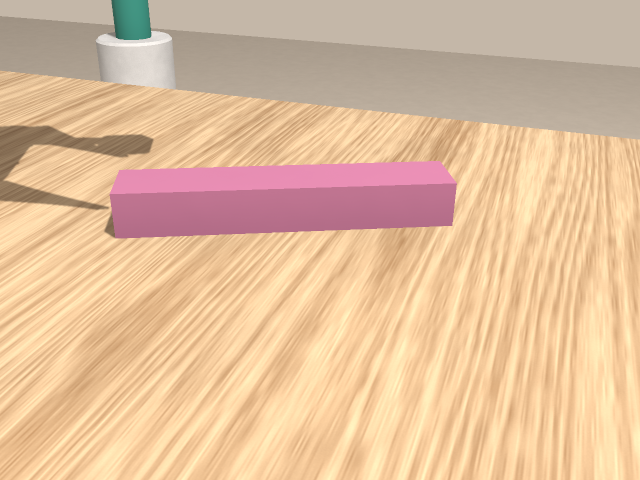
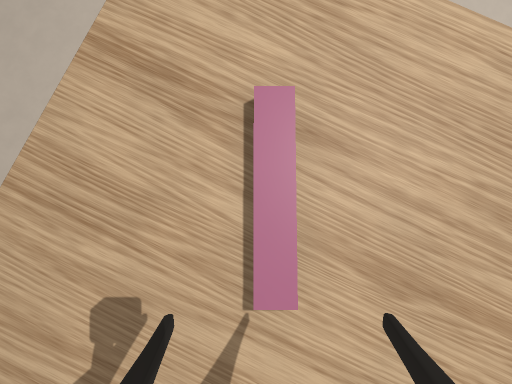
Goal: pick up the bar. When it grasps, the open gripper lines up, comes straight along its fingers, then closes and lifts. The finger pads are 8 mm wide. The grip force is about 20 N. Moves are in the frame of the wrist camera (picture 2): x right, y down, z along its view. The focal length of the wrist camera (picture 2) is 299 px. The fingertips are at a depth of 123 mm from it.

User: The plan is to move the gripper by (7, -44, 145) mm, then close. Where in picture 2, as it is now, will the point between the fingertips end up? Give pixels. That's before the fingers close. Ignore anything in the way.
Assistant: (274, 201)

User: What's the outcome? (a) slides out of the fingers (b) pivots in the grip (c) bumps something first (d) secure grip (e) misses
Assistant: d

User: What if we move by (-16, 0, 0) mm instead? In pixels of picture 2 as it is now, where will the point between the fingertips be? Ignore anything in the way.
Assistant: (239, 320)

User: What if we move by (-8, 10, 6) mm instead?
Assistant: (258, 338)
